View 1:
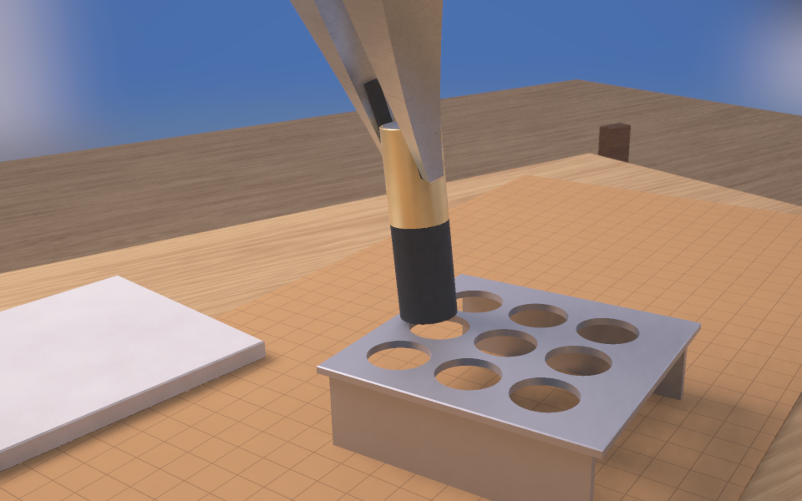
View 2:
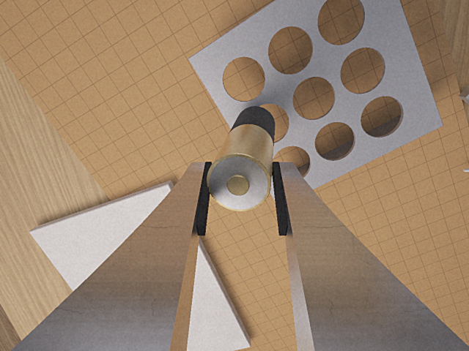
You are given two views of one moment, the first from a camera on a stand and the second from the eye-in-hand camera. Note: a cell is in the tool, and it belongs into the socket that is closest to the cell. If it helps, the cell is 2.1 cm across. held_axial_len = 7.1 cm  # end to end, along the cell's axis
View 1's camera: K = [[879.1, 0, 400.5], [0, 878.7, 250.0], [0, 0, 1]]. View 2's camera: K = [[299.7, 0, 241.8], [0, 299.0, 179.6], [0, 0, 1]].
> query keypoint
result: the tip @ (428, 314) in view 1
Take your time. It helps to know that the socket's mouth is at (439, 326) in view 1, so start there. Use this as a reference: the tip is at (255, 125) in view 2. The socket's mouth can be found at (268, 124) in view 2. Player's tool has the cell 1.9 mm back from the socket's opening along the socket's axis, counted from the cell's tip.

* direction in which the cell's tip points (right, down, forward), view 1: [0.10, 0.95, 0.29]
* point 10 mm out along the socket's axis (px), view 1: (439, 300)
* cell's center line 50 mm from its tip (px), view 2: (245, 161)
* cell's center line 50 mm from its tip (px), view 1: (415, 180)
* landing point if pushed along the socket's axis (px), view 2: (255, 125)
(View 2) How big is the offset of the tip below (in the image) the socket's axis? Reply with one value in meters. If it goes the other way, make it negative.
0.000
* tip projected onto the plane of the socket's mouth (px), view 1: (428, 319)
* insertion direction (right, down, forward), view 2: [0.04, -0.39, 0.92]
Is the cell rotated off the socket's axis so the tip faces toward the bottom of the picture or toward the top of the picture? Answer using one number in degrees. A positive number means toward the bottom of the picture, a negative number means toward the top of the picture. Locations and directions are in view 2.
-3
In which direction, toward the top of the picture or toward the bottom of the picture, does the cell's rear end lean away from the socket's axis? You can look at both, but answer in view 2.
down
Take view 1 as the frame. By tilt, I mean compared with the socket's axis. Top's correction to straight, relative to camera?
3° toward the camera.
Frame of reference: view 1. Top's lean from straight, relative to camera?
3° away from the camera.
